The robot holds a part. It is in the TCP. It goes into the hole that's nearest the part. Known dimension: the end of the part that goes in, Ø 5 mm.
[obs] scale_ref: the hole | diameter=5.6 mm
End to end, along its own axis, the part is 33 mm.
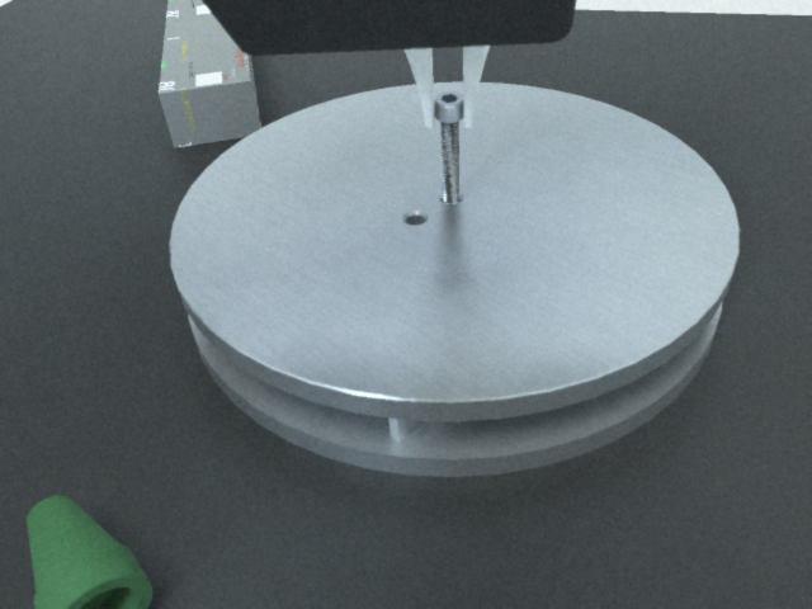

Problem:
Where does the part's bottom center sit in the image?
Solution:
[451, 200]
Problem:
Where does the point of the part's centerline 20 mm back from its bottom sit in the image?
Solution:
[450, 140]
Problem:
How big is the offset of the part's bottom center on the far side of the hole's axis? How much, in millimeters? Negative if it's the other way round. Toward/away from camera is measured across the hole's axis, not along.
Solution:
-4
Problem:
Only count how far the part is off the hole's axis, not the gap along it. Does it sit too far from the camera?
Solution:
No.
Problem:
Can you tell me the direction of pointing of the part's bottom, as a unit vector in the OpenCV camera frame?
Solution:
[0.06, 0.68, 0.73]
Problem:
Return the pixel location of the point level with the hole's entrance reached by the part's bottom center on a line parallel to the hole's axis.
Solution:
[451, 203]
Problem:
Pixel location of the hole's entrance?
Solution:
[451, 197]
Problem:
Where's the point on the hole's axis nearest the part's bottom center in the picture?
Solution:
[451, 193]
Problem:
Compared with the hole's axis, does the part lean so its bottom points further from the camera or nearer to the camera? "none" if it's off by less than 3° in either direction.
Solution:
Further
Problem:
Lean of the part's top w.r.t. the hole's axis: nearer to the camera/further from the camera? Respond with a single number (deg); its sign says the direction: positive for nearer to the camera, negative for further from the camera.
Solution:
6
